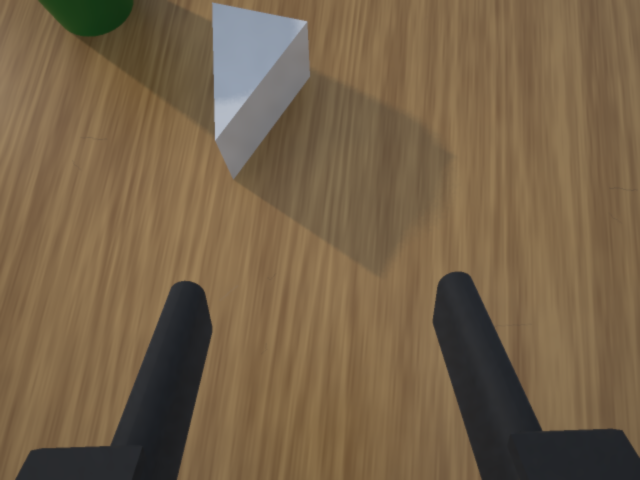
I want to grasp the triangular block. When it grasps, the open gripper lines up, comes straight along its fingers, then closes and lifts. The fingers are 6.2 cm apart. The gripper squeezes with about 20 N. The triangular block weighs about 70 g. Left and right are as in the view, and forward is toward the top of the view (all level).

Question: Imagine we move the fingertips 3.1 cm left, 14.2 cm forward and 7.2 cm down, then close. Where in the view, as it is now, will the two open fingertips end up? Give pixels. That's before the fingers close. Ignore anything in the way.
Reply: (201, 49) and (322, 45)

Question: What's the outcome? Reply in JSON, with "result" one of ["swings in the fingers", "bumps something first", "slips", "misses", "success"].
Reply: {"result": "success"}

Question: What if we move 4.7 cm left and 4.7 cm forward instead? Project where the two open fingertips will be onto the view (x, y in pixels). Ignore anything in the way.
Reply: (67, 155) and (269, 148)

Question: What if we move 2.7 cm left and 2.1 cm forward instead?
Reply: (121, 235) and (335, 227)

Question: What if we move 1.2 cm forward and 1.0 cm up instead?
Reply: (204, 254) and (439, 246)

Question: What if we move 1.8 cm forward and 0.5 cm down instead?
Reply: (218, 248) and (425, 241)

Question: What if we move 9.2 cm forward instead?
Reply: (228, 30) and (414, 24)

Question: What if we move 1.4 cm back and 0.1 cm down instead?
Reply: (207, 361) and (436, 353)

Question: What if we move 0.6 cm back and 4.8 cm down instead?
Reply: (239, 341) and (405, 335)

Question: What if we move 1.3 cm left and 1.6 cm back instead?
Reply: (158, 368) and (390, 360)
